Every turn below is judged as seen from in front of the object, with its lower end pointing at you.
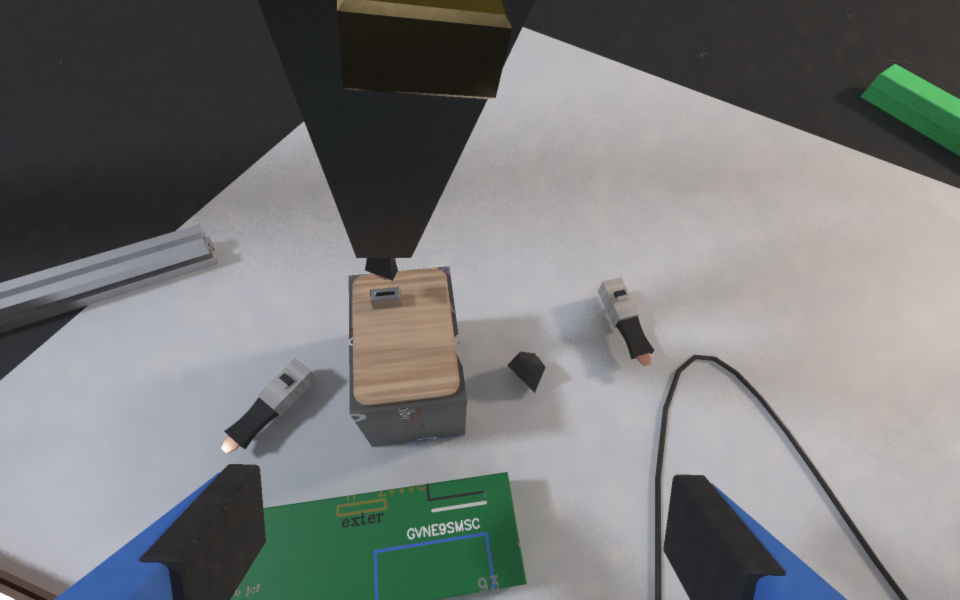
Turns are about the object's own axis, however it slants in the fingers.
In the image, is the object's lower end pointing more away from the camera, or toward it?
away
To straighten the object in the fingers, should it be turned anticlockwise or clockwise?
clockwise
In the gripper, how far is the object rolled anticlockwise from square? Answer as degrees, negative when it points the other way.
26
